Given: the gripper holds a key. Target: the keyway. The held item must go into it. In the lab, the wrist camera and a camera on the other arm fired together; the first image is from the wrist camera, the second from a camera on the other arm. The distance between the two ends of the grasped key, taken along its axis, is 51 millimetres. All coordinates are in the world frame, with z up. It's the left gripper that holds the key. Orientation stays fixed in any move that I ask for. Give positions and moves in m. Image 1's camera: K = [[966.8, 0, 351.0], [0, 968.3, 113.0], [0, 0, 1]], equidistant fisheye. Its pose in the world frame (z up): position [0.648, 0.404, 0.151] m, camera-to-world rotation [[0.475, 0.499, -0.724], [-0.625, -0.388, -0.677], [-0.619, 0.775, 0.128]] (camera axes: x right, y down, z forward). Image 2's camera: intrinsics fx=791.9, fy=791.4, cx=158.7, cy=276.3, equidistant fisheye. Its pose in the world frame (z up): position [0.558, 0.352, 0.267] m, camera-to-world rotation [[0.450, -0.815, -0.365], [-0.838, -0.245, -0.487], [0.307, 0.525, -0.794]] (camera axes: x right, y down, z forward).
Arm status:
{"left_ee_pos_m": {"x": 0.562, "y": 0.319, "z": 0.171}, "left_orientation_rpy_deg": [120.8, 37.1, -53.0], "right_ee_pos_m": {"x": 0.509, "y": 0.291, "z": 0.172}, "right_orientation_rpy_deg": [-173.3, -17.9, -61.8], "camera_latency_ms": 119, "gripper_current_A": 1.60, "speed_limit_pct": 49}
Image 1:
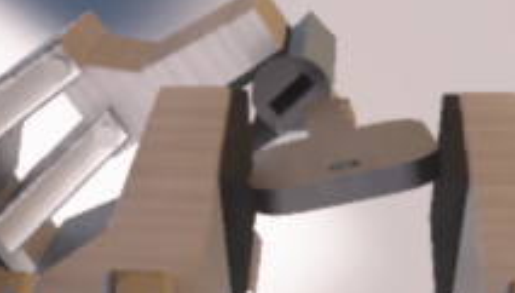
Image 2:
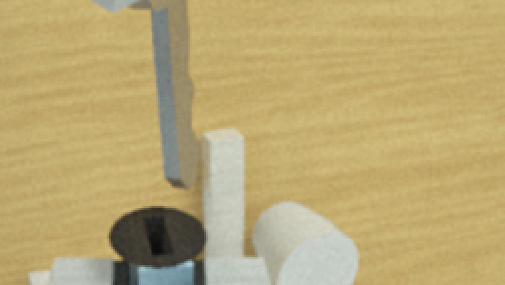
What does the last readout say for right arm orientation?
[-173.3, -17.9, -61.8]
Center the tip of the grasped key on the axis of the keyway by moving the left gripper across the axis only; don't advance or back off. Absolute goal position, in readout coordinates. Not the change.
{"x": 0.559, "y": 0.323, "z": 0.175}
